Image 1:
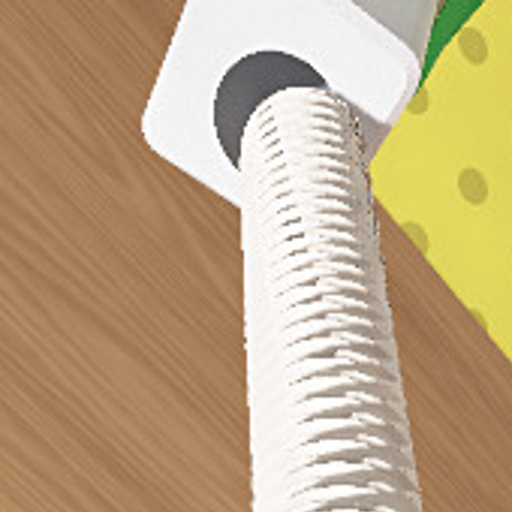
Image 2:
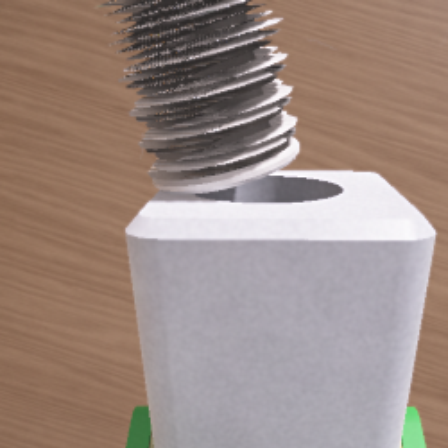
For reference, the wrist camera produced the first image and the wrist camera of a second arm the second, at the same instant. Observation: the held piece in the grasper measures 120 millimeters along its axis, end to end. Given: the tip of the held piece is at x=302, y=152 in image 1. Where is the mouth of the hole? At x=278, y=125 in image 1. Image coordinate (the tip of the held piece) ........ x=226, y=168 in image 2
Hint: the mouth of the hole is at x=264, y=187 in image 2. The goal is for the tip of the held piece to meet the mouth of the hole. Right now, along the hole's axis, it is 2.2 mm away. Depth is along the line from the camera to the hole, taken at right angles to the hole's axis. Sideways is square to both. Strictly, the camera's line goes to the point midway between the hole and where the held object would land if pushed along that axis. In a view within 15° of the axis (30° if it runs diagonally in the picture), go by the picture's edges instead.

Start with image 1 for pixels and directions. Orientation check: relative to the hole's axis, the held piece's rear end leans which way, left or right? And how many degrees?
Right, 12.6°
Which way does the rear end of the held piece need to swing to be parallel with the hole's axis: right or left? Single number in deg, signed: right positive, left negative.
-12.6
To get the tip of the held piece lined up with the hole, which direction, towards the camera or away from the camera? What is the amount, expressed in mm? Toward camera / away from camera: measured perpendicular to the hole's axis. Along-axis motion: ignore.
Towards, 0.7 mm
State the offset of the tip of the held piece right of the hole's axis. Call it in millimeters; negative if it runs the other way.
4.9
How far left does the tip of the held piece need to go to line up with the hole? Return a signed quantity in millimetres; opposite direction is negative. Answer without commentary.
4.9
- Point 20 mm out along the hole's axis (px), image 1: x=251, y=196
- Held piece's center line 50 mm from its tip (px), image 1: x=322, y=364
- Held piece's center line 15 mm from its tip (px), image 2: x=193, y=27
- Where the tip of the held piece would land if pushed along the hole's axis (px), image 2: x=227, y=187
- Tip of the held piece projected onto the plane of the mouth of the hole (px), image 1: x=305, y=144
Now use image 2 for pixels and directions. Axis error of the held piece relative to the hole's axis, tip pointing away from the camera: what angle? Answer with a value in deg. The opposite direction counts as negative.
5.8
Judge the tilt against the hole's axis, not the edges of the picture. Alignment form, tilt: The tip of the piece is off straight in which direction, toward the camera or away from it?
The tip is off straight by 5.8° away from the camera.
